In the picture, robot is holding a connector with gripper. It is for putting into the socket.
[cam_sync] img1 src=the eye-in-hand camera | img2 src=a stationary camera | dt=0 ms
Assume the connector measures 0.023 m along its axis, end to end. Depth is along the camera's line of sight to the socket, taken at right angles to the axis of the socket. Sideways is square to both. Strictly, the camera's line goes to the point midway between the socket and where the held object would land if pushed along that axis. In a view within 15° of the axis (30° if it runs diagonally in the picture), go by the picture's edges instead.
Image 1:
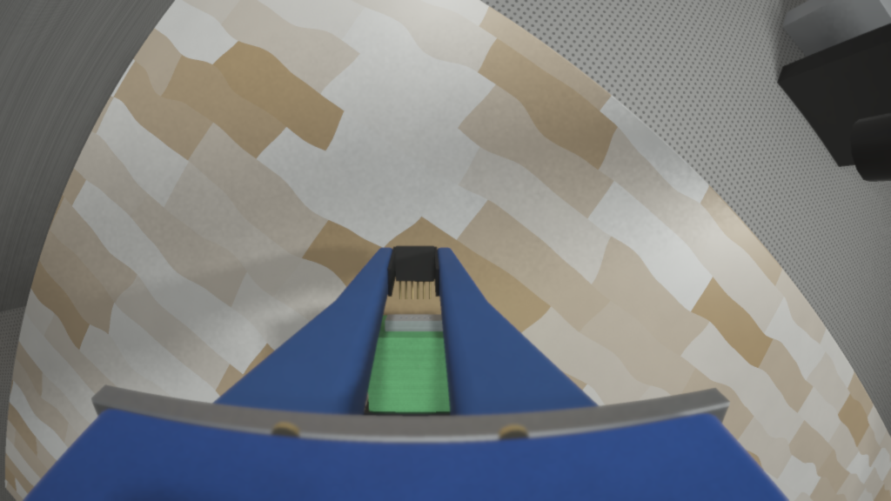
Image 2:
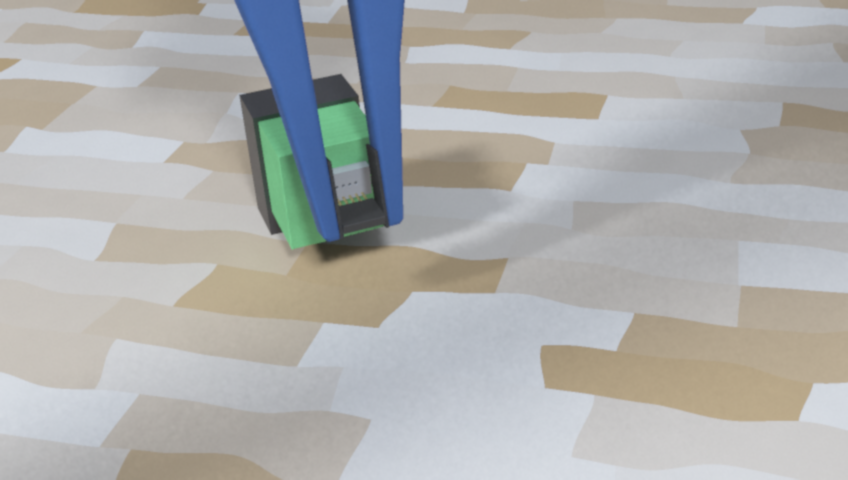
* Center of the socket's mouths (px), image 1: (415, 317)
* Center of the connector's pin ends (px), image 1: (415, 299)
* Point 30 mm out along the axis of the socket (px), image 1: (414, 248)
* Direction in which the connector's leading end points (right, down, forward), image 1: [0.00, 1.00, 0.06]
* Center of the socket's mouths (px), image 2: (340, 186)
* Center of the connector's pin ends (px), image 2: (346, 196)
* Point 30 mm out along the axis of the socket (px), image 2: (364, 223)
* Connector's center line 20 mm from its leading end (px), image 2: (362, 221)
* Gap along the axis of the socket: 8.1 mm
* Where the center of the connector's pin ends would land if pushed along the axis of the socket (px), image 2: (340, 186)
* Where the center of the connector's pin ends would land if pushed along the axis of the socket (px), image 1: (415, 317)
